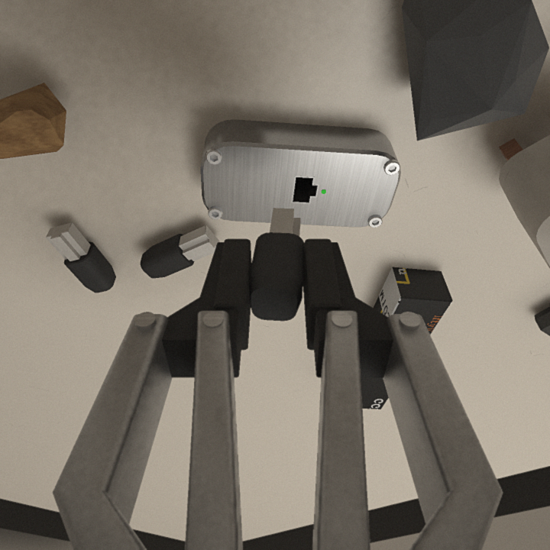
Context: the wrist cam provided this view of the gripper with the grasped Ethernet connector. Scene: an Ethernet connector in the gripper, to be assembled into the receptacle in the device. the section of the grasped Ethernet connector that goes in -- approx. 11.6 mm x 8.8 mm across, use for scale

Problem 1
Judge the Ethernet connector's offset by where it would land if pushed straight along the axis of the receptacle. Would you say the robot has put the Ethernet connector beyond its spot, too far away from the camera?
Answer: No
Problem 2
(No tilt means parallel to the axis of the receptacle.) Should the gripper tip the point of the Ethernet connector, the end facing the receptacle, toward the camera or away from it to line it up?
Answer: Toward the camera
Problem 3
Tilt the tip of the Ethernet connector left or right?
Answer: Left
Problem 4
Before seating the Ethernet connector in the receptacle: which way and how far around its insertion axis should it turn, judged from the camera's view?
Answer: clockwise 5°
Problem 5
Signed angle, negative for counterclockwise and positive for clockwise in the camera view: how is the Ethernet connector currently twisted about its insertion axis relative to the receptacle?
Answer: -5°
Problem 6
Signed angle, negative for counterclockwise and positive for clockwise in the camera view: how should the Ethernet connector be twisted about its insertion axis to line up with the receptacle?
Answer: 5°
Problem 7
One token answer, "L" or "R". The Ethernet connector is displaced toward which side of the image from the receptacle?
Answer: L
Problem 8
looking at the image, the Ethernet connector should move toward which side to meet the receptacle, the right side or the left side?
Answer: the right side
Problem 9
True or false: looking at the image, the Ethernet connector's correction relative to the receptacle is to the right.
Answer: True
